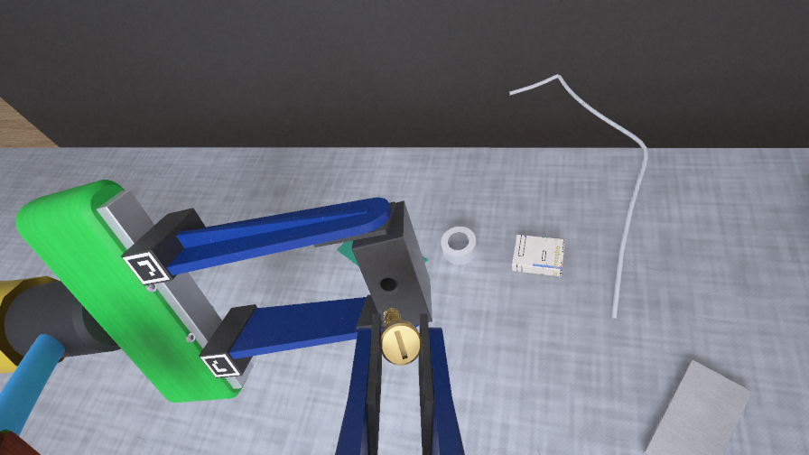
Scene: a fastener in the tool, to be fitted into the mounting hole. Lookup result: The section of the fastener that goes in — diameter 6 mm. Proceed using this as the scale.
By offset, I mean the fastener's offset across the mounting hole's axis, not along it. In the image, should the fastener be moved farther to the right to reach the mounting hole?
No

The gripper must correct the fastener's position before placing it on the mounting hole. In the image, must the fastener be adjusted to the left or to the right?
To the left

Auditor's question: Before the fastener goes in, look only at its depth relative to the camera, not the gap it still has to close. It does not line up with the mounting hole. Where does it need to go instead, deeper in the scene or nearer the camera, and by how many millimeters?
Deeper in the scene, 1 mm

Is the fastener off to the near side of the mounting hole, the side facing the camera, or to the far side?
near

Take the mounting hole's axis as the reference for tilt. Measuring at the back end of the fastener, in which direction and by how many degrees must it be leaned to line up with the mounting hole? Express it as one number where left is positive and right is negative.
+4°

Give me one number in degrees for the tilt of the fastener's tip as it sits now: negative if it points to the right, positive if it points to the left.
+4°

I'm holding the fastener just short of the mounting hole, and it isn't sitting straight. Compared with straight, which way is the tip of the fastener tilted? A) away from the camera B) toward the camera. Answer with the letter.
A

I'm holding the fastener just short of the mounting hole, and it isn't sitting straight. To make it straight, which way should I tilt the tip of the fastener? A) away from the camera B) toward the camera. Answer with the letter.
B
